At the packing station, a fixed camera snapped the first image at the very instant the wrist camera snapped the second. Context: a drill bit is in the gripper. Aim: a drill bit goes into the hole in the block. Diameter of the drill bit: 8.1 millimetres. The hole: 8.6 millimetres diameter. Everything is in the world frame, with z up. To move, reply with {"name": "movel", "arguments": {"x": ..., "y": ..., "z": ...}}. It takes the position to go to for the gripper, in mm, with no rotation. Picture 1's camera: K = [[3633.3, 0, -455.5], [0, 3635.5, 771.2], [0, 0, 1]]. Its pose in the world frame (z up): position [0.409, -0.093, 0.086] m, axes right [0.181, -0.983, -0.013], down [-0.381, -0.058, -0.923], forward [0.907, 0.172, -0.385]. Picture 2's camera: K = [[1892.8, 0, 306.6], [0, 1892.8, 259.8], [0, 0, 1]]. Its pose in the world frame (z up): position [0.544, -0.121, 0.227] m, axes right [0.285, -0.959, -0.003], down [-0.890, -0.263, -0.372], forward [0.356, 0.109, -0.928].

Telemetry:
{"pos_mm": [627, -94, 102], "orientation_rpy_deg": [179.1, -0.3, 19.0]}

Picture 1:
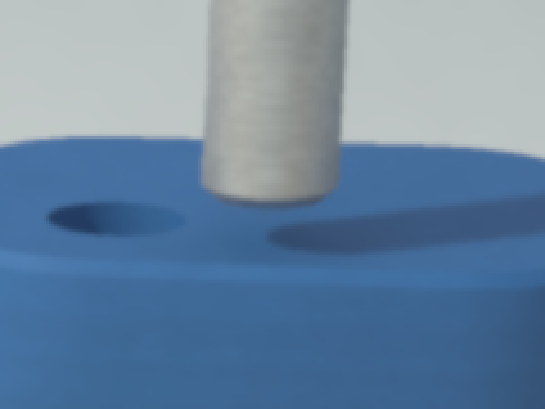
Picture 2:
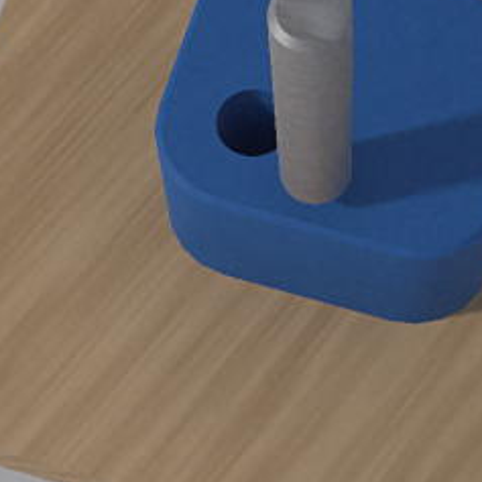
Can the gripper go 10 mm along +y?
{"name": "movel", "arguments": {"x": 627, "y": -84, "z": 102}}
